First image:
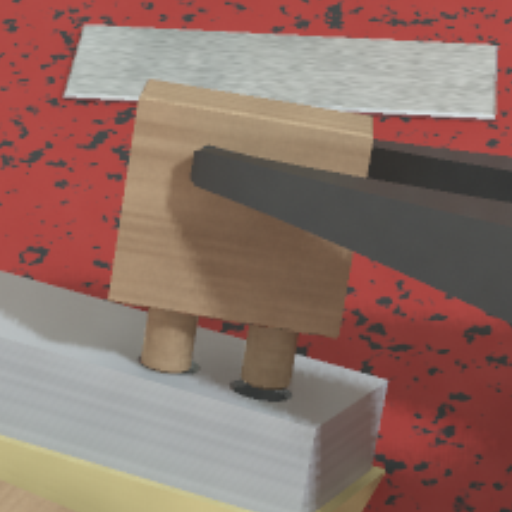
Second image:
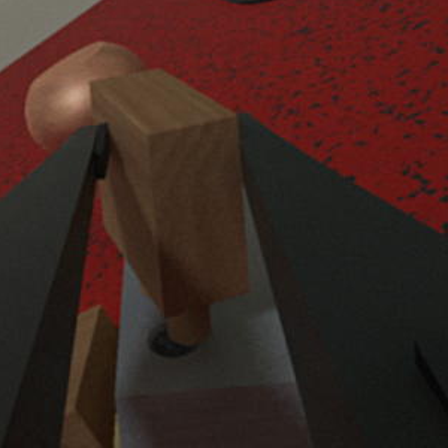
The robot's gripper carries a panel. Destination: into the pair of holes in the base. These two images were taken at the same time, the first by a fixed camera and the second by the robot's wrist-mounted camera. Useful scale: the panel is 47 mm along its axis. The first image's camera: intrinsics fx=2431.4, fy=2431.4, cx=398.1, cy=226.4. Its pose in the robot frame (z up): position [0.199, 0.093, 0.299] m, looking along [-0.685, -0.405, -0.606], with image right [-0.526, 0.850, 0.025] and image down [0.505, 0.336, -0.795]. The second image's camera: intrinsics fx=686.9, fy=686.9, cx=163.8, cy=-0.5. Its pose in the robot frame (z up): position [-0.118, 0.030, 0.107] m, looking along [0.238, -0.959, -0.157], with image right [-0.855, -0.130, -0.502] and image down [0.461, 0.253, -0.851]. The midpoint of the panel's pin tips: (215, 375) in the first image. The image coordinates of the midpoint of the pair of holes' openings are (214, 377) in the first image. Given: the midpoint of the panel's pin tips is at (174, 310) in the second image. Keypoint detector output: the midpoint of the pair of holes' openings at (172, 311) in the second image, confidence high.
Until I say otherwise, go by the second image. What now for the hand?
Turn the panel 20° clockwise, as seen from its rear end. Then push it straight in.
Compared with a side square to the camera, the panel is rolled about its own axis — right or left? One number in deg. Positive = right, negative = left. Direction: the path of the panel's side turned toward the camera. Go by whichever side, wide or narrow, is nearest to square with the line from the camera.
19
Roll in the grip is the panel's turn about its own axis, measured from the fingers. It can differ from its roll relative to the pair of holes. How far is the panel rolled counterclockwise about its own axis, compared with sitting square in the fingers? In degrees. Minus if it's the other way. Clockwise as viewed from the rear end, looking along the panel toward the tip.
20
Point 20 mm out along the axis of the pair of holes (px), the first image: (234, 265)
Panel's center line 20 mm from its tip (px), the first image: (233, 262)
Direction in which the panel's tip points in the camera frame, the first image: [-0.17, 0.96, 0.23]
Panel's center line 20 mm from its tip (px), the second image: (166, 221)
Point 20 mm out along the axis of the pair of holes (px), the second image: (165, 223)
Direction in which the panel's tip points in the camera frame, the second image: [0.08, 0.98, 0.16]
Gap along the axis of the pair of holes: 0 mm
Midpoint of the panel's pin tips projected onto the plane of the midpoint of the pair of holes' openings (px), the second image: (174, 311)
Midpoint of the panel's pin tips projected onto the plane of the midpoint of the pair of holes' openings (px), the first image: (214, 376)
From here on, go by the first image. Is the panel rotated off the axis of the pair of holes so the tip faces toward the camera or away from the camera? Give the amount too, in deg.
0°
